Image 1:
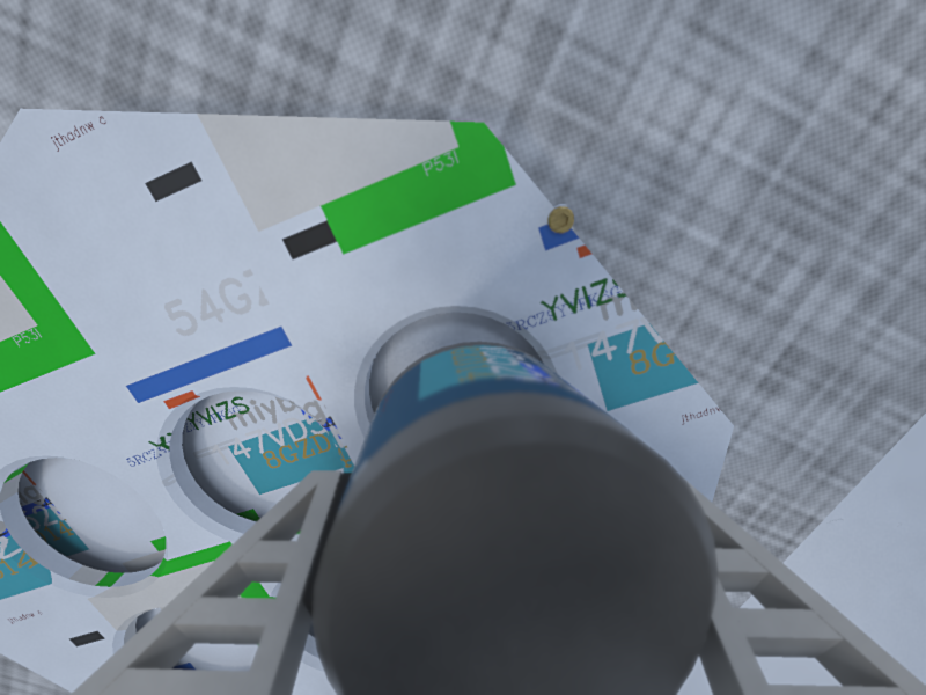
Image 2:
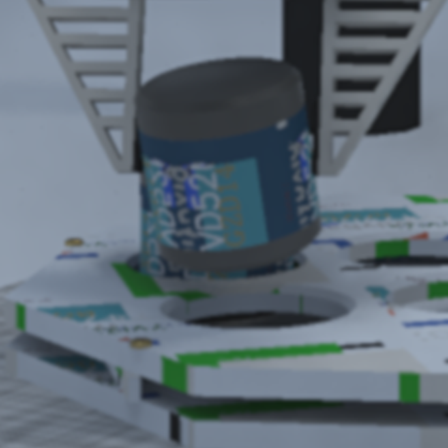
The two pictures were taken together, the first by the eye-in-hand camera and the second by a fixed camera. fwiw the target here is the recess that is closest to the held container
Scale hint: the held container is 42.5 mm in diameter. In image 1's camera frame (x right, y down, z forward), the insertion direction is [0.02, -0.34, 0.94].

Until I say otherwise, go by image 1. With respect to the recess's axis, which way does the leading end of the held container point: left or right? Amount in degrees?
left, 6°

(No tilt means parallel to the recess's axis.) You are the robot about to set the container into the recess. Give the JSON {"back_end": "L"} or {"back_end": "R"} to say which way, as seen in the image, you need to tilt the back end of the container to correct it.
{"back_end": "L"}

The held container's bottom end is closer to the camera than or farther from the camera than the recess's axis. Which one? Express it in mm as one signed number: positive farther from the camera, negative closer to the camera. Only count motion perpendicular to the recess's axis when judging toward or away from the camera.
-1

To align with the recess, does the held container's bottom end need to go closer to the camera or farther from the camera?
farther

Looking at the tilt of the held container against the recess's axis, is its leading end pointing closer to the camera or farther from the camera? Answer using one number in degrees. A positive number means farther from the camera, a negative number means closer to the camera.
9

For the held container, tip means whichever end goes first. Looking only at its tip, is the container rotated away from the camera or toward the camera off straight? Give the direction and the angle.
Away from the camera, 9°
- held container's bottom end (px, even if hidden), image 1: [475, 440]
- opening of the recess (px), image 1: [457, 407]
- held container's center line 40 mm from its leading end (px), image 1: [516, 587]
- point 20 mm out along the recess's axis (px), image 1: [453, 454]
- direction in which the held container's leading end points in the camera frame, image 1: [-0.09, -0.18, 0.98]
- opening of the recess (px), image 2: [258, 305]
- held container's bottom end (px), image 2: [241, 244]
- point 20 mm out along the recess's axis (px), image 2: [258, 230]
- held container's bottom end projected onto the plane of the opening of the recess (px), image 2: [242, 306]
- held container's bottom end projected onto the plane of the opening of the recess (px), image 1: [474, 403]
